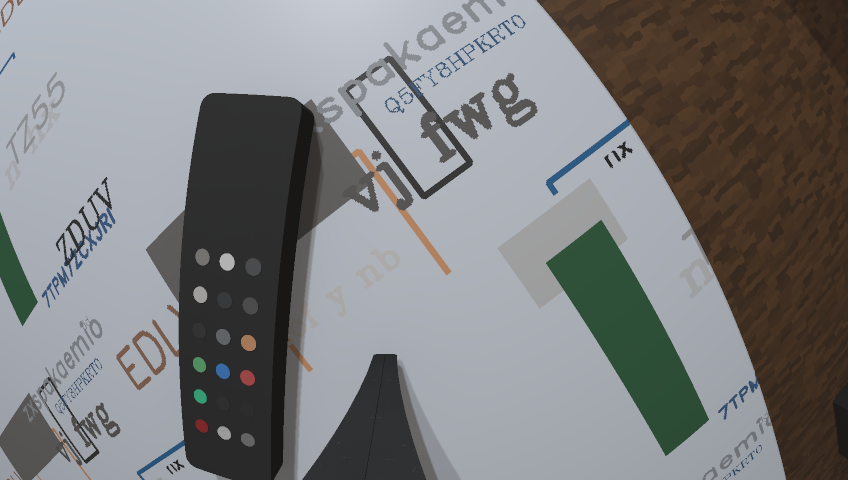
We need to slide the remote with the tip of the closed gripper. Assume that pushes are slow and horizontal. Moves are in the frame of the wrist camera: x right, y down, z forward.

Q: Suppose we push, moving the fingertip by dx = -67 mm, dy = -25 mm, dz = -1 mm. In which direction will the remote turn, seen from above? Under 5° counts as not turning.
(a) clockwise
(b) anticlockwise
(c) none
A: c

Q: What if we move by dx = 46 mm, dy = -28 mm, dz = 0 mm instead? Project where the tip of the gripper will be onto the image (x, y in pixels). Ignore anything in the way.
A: (495, 293)

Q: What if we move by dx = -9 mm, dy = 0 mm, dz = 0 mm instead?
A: (365, 358)

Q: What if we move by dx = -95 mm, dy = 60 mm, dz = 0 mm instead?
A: (204, 458)
